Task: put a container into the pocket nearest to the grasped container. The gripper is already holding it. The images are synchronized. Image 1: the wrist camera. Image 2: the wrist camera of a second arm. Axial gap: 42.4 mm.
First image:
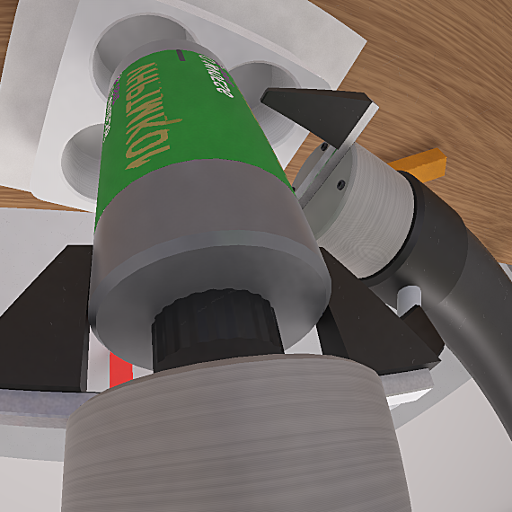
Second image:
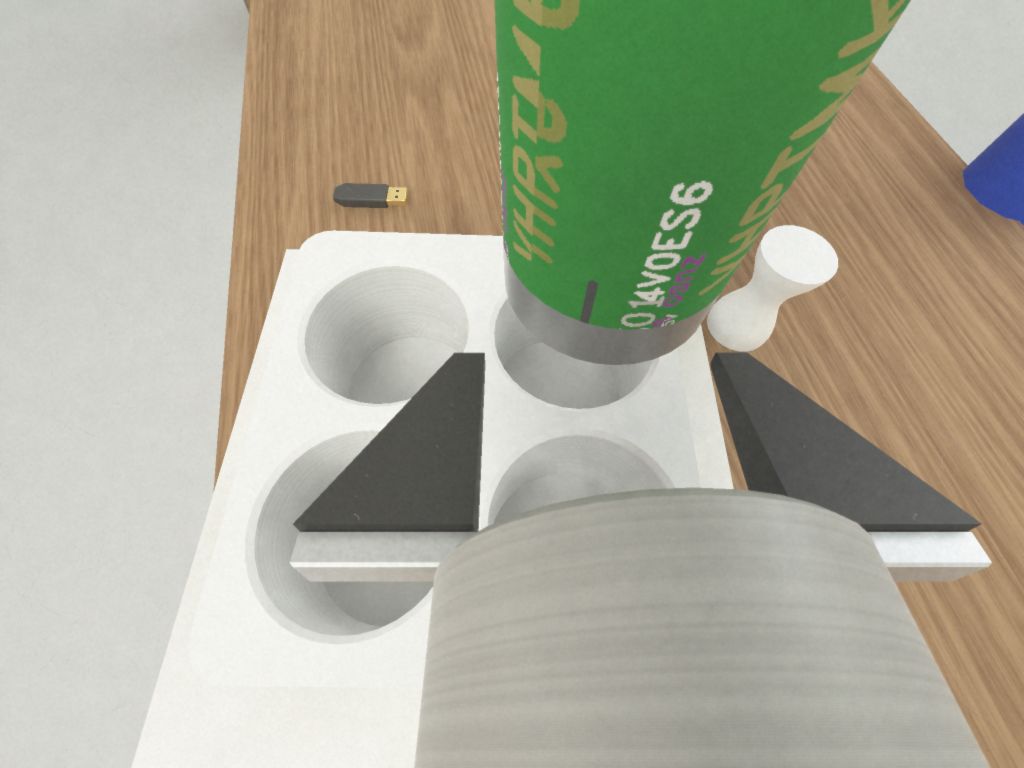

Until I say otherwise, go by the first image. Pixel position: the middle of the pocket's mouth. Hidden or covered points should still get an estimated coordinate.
(147, 67)
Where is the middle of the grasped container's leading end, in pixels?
(170, 96)
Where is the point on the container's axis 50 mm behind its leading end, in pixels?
(182, 149)
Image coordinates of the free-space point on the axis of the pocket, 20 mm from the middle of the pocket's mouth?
(150, 79)
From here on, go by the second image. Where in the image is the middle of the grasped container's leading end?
(605, 280)
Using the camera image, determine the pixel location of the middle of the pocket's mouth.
(575, 332)
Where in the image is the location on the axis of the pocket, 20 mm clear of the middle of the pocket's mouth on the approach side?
(583, 301)
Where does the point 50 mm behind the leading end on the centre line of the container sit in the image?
(648, 119)
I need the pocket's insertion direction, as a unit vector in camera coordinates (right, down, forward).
[-0.03, 0.43, 0.90]
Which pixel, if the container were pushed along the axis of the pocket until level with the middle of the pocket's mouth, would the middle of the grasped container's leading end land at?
(581, 350)
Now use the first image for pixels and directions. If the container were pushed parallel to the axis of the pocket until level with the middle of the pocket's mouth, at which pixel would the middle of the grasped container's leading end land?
(162, 69)
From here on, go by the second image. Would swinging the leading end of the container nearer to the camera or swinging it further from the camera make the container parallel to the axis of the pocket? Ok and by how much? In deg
0°
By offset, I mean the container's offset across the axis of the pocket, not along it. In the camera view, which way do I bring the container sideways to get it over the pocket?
To the left
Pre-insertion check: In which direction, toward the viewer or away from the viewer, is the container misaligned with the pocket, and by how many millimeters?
Toward the viewer, 7.3 mm
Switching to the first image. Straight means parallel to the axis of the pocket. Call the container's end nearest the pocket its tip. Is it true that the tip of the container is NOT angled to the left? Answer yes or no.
yes
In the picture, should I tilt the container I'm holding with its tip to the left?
Yes
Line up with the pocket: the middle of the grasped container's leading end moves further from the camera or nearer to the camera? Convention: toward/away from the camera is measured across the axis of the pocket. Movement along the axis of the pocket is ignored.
nearer
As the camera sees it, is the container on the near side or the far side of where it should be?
the far side
